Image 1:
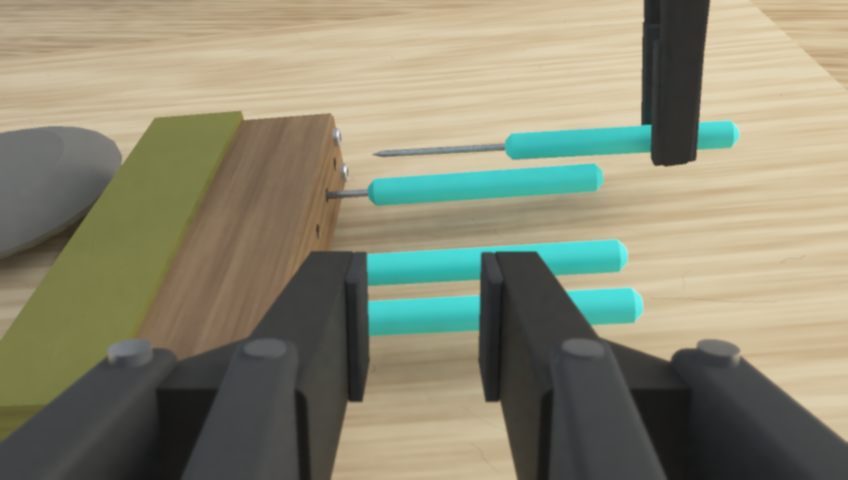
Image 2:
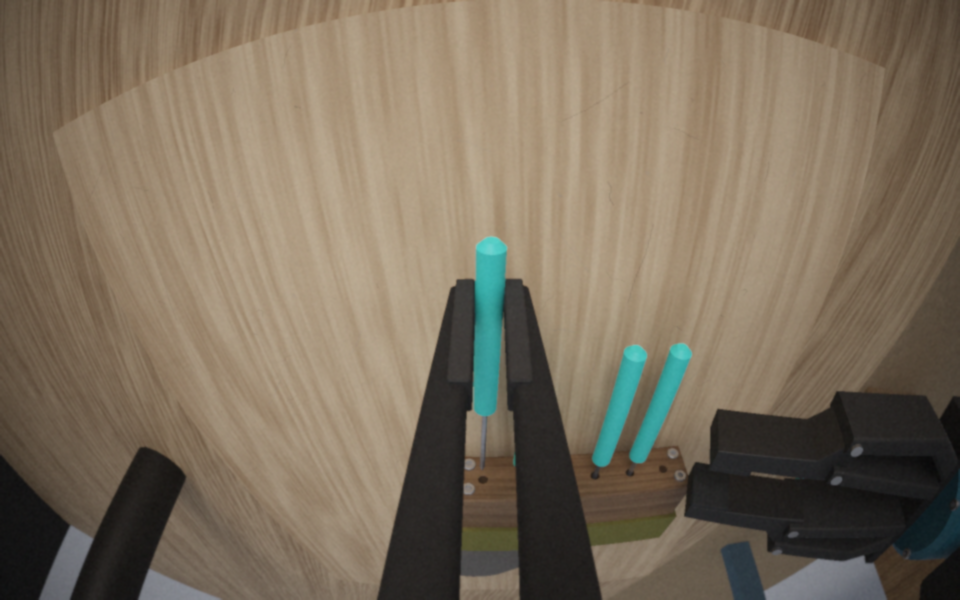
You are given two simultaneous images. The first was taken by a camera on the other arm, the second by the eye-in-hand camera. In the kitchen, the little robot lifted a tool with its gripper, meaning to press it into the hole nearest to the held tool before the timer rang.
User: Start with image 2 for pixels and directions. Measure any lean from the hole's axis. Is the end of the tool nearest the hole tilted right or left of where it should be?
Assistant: left

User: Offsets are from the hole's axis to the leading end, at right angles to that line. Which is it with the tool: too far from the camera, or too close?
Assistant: Too close to the camera, 2.2 mm.

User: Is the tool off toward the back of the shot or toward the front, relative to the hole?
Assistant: Toward the front
